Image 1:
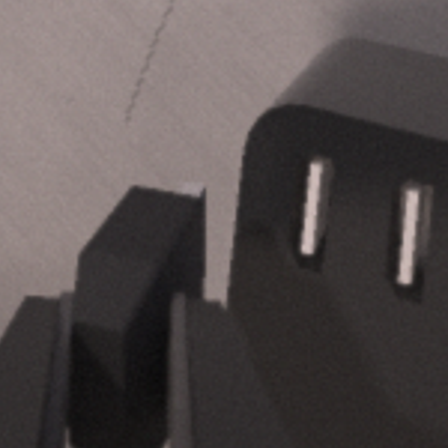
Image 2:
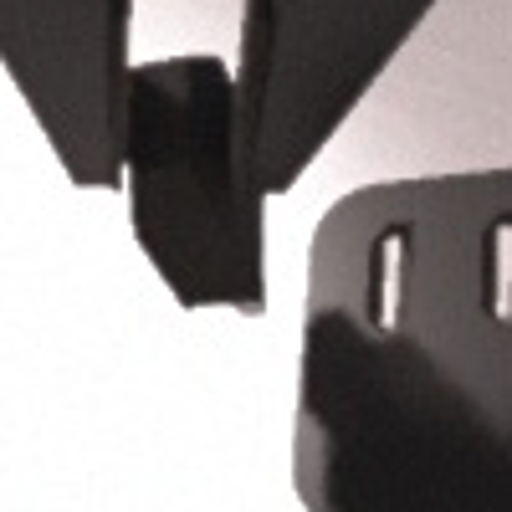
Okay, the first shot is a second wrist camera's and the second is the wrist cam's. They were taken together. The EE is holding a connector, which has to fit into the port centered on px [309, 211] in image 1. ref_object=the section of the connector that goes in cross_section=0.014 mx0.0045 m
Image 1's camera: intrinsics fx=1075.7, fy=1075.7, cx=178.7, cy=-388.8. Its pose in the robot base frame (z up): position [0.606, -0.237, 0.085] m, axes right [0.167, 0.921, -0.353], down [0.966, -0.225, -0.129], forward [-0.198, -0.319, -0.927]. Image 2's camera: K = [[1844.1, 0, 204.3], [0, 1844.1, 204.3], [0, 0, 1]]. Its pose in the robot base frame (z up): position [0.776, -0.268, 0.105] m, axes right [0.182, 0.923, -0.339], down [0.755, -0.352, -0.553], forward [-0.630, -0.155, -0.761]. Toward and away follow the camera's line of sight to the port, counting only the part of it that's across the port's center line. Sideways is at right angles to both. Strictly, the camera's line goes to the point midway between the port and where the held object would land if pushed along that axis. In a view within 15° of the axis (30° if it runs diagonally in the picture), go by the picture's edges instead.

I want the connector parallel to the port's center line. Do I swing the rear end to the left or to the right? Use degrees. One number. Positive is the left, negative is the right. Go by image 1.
2

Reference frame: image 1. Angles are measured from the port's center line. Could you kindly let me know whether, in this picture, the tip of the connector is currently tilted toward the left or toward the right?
The tip is tilted toward the left.

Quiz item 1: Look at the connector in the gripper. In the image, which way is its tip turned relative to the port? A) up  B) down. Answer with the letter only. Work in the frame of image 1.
A

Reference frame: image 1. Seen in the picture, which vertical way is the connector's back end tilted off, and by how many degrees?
Down, 5°

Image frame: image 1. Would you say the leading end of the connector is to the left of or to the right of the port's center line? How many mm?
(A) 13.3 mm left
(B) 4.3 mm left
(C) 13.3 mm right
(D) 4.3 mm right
A

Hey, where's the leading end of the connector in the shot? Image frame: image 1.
(189, 237)

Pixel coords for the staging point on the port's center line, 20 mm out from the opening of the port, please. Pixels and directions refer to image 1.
(268, 279)

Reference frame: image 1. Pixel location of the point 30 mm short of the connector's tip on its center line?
(98, 387)

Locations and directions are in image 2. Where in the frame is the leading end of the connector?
(247, 263)

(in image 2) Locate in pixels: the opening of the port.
(389, 277)

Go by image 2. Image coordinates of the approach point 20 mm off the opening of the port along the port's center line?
(338, 175)

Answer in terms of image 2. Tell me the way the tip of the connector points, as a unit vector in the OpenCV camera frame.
[0.30, 0.49, 0.82]

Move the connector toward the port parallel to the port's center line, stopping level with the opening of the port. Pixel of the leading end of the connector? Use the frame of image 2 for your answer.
(276, 310)

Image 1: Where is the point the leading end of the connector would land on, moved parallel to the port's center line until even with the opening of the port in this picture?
(214, 207)
